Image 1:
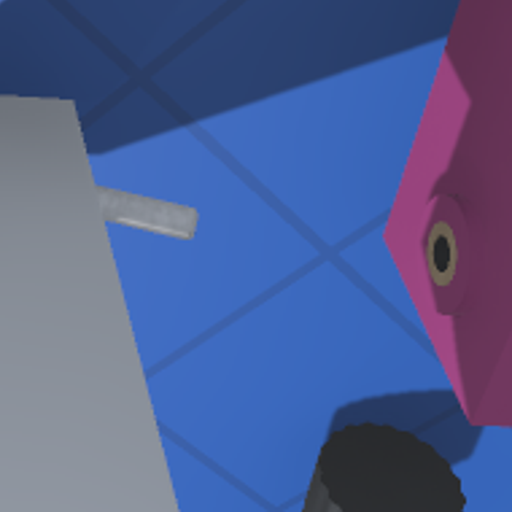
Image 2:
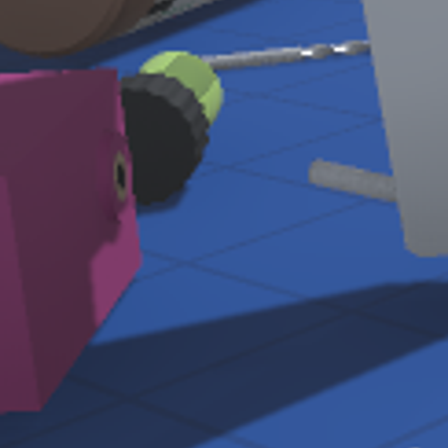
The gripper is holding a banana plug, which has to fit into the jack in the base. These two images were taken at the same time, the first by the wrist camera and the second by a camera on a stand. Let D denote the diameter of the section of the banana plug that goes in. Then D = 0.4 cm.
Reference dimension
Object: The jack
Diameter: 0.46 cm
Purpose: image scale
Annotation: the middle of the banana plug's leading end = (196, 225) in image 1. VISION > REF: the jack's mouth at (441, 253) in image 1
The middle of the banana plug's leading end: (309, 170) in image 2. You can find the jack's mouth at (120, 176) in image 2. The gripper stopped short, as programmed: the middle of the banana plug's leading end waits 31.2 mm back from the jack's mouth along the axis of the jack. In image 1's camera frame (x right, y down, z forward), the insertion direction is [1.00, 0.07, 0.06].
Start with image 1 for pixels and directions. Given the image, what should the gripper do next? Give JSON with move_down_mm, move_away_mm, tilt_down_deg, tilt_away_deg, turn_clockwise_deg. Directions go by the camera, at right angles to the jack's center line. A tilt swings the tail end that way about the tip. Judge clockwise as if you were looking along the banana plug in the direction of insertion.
{"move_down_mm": 1.7, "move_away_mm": 1.3, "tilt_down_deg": 10, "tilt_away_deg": -13, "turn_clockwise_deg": 0}
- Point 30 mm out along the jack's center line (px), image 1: (203, 240)
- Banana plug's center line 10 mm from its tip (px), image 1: (115, 206)
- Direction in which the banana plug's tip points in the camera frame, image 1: [0.96, 0.21, -0.18]
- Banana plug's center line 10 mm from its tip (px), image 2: (371, 184)
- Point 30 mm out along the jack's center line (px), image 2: (304, 166)
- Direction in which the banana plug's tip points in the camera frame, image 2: [-0.98, -0.22, -0.01]
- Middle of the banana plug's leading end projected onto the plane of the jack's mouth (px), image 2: (117, 180)
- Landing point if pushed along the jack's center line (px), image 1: (446, 239)
